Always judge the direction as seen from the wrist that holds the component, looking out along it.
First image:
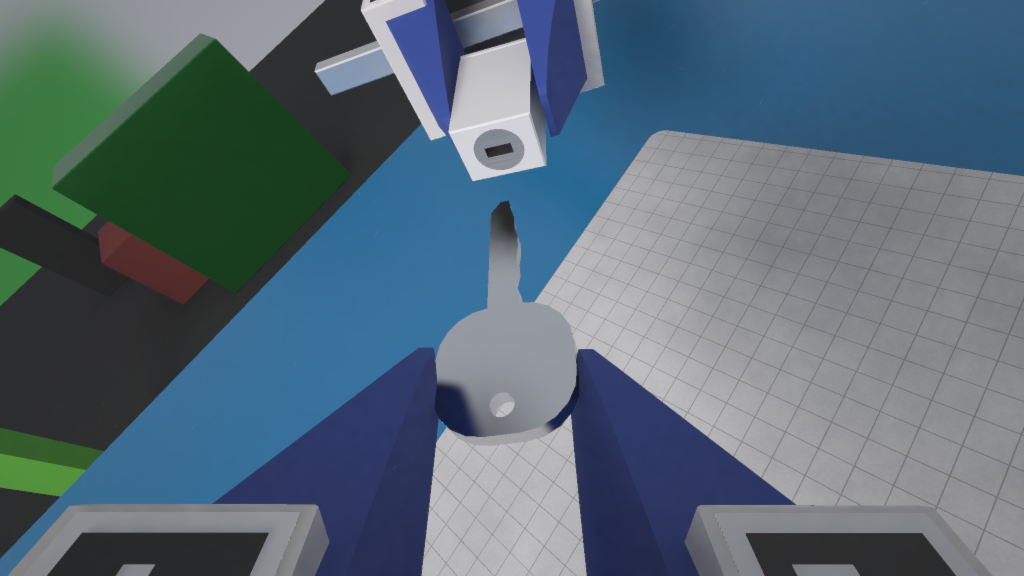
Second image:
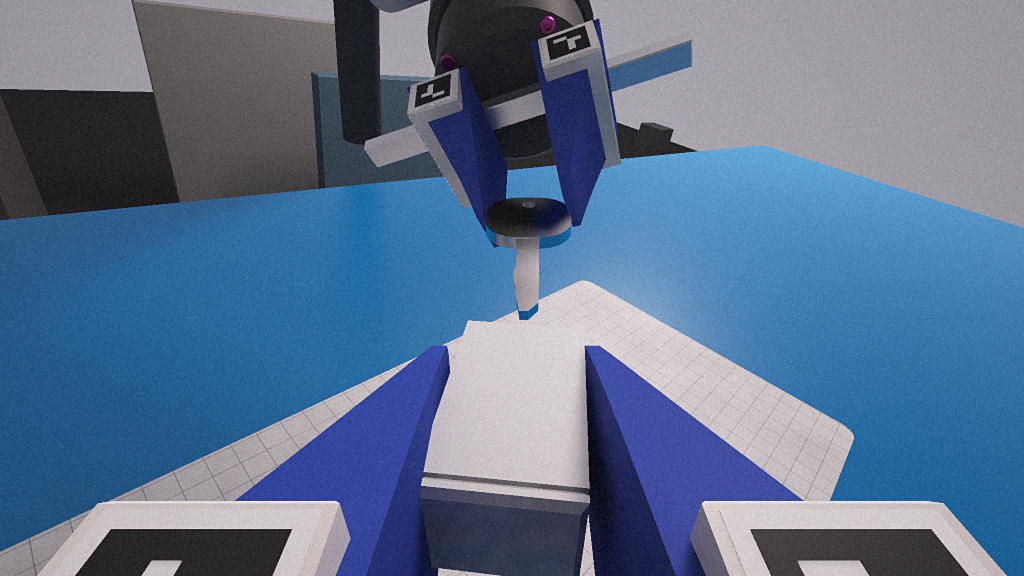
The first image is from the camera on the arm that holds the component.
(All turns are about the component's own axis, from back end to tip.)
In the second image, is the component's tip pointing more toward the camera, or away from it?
Toward
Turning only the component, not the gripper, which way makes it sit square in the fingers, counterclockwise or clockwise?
Clockwise
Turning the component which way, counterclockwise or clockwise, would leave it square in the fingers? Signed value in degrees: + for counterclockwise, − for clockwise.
-17
